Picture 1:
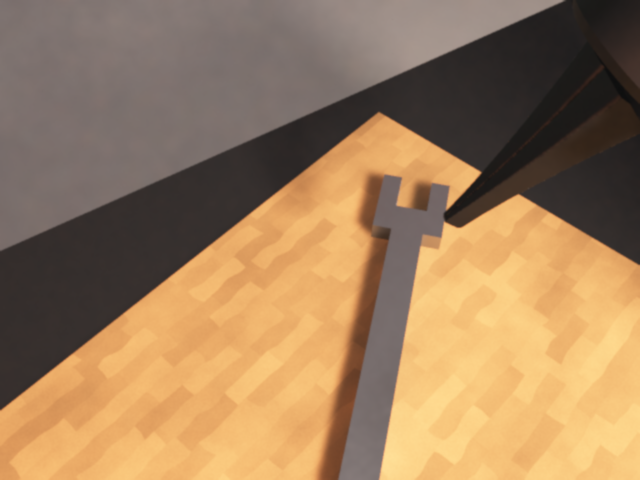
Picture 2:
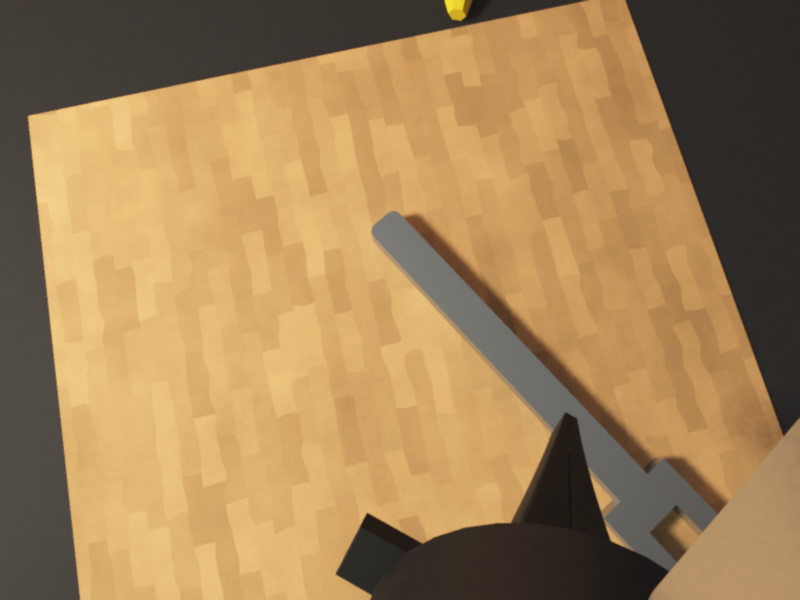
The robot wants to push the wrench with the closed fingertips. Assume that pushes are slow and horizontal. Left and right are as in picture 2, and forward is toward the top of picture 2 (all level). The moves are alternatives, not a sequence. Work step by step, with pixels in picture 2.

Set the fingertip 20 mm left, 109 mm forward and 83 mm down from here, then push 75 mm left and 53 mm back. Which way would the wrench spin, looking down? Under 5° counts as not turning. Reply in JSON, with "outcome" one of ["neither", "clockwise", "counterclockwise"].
Center of mass: (543, 395)
Path: (476, 225) to (337, 320)
Looking along the push, its line passes 94 mm right of the center of mass.
Pushing on the right turns it counterclockwise.
Answer: {"outcome": "counterclockwise"}

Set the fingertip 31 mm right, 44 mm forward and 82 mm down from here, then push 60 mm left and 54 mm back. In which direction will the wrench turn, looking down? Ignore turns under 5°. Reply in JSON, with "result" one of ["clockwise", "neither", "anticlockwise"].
Center of mass: (543, 395)
Path: (578, 342) to (465, 448)
Looking along the push, its line passes 7 mm right of the center of mass.
Pushing on the right turns it counterclockwise.
Answer: {"result": "anticlockwise"}

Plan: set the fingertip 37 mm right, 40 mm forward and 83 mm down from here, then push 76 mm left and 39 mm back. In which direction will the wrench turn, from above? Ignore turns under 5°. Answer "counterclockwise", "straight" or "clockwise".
Center of mass: (543, 395)
Path: (590, 351) to (446, 428)
Looking along the push, its line passes 8 mm right of the center of mass.
Pushing on the right turns it counterclockwise.
Answer: counterclockwise

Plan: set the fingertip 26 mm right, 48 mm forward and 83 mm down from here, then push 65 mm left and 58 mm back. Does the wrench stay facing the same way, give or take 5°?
Center of mass: (543, 395)
Path: (567, 334) to (445, 448)
Looking along the push, its line passes 14 mm right of the center of mass.
Pushing on the right turns it counterclockwise.
Answer: No
